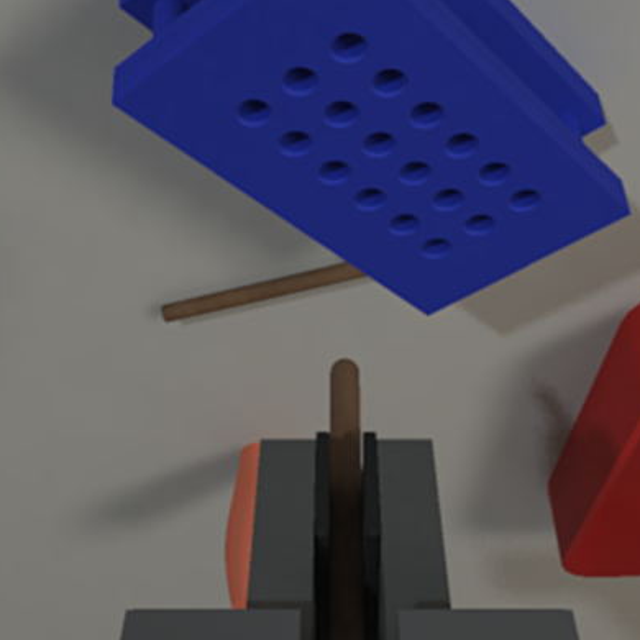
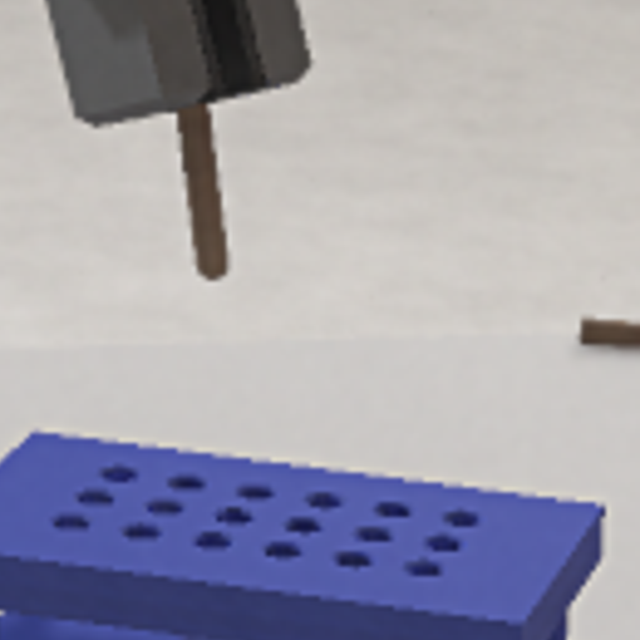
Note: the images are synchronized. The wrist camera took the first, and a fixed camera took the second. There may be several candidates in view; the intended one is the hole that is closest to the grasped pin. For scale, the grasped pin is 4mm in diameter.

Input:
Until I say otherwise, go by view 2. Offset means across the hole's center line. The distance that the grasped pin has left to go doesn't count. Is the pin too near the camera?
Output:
Yes
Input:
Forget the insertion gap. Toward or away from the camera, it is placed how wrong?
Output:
Too much toward the camera
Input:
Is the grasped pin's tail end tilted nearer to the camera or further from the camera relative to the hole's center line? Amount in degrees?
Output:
further, 5°
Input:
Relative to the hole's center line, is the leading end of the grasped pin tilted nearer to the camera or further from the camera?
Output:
nearer
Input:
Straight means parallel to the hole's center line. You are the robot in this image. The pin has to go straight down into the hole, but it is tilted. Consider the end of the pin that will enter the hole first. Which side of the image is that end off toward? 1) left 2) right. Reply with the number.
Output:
2
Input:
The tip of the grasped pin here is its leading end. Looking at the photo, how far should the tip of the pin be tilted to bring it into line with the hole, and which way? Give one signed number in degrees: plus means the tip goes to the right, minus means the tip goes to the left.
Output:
-7°
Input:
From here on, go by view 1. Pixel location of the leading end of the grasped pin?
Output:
(344, 362)
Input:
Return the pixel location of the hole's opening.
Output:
(333, 172)
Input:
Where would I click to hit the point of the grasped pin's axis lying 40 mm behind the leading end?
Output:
(346, 631)
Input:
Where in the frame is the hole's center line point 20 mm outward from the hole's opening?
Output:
(342, 277)
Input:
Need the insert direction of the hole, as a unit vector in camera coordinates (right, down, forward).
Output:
[-0.06, -0.82, 0.57]
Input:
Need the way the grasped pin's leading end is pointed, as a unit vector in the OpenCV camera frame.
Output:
[0.00, -0.73, 0.68]
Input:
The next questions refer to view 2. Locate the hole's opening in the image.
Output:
(213, 540)
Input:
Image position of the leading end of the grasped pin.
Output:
(214, 280)
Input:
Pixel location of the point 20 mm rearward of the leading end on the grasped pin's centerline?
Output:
(193, 115)
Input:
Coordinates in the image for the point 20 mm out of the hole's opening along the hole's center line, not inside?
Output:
(213, 386)
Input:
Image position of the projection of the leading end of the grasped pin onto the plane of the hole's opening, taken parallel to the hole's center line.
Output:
(213, 543)
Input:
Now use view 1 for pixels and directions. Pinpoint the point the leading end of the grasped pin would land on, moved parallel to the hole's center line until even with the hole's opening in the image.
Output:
(330, 177)
